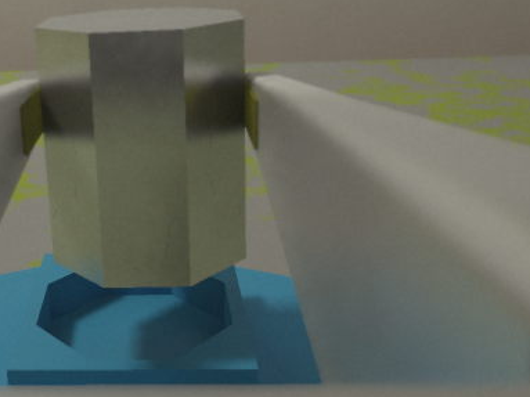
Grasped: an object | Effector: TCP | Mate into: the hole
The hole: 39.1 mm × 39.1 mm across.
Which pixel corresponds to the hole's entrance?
(134, 302)
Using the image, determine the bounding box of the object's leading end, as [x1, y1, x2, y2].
[56, 208, 244, 287]
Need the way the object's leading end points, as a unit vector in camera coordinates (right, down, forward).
[0.05, 0.97, 0.25]
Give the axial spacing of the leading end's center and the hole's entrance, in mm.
14
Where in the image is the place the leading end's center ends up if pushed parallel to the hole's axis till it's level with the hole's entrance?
(151, 305)
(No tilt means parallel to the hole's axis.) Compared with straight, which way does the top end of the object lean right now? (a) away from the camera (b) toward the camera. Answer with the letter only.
a
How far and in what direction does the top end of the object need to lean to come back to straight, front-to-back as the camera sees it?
1.6° toward the camera
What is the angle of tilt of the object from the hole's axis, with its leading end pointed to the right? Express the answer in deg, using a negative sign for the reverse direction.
1.2
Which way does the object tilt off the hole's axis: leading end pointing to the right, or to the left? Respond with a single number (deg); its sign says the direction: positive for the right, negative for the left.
1.2
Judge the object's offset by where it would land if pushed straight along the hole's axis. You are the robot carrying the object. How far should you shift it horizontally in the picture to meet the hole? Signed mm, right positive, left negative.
-3 mm
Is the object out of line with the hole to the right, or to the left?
right
